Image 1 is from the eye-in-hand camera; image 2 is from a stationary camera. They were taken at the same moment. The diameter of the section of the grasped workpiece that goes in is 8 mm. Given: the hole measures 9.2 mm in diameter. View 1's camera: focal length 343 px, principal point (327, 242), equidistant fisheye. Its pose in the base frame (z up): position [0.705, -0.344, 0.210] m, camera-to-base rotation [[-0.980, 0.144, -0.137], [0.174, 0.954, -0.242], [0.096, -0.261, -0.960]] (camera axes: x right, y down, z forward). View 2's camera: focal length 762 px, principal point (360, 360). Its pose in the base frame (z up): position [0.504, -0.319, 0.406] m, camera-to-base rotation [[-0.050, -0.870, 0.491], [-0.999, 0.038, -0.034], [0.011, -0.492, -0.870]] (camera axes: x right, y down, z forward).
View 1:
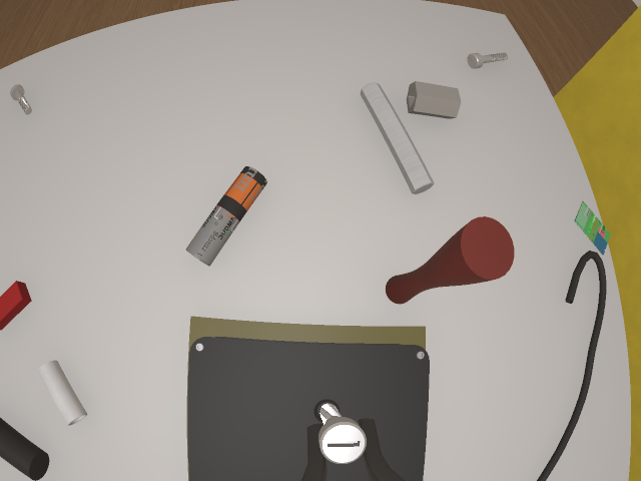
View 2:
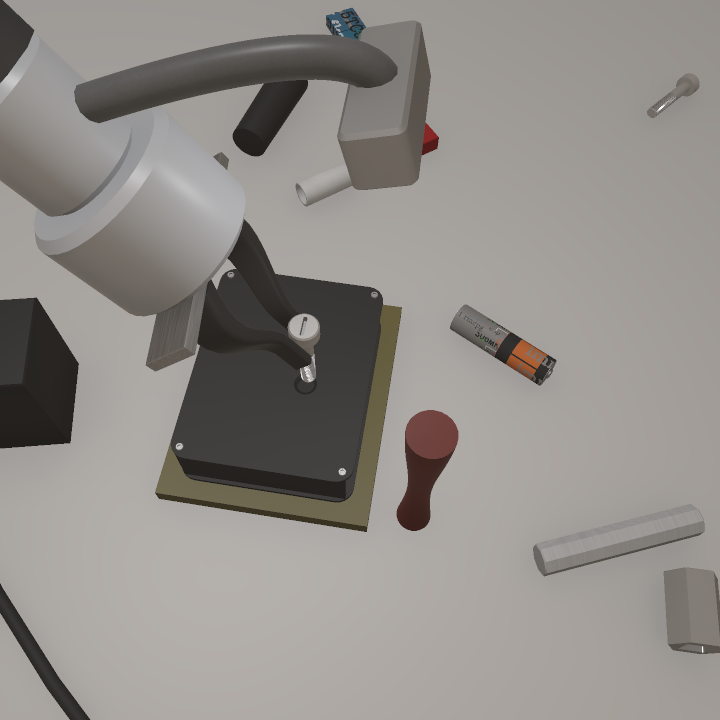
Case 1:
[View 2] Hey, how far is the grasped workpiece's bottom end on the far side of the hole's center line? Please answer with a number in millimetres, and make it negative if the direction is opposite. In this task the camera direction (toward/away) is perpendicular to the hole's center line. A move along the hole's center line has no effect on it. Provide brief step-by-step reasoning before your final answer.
View 2: tip at (308, 376), hole at (305, 384)
View 1: tip at (328, 411), hole at (326, 411)
Let g be the gap along the axis, d the offset away from view 2's camera, and s the offset to the right in view 2
s ≈ 2.1 mm
In view 2 it looks 3.9 mm out along the axis: 0.47 g + 0.88 d = 3.9
In view 1 it looks 0.6 mm across the axis (right is positive): -0.99 d + 0.14 s = 0.6
Solving: g = 8.9 mm, d = -0.3 mm
=> -0.3
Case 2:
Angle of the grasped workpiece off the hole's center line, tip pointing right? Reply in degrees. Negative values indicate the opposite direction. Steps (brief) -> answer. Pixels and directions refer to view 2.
Tip at (308, 376)
30 mm back along its center line: (305, 347)
If it were straight, that would be at (305, 347)
The difference has a component of 0.0 px left
At about 2.03 px/mm, that's 0.0 / 2.03 = 0.0 mm
Its back end leans asin(0.0 / 30) = 0° that way
=> 0
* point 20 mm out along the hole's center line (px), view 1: (331, 421)
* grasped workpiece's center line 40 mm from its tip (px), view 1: (339, 435)
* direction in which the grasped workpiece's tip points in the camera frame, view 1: [-0.10, 0.26, 0.96]
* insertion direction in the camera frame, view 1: [-0.10, 0.26, 0.96]
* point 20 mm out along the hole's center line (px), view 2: (303, 366)
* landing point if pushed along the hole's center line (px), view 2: (309, 384)
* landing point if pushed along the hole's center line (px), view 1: (326, 407)
